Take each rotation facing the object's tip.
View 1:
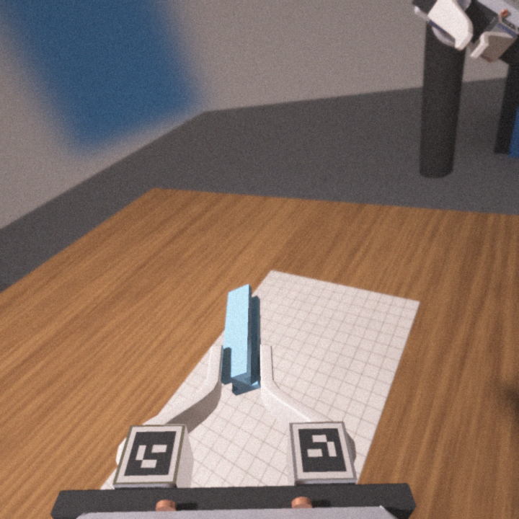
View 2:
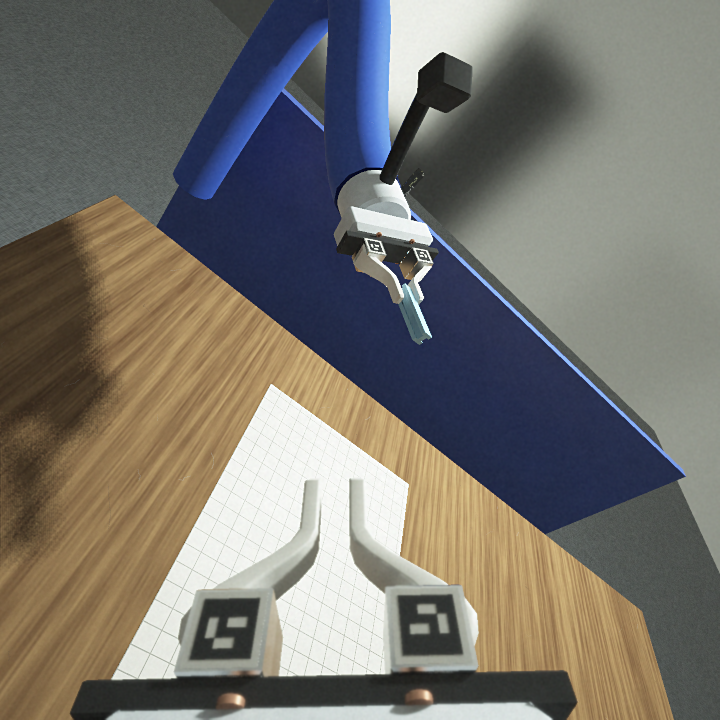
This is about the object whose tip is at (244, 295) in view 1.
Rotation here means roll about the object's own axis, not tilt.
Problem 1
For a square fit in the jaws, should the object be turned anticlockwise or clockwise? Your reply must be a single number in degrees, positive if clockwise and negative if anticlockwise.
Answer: -29
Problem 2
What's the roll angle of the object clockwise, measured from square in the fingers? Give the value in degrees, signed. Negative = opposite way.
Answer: 29
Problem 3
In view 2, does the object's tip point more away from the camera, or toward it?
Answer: toward
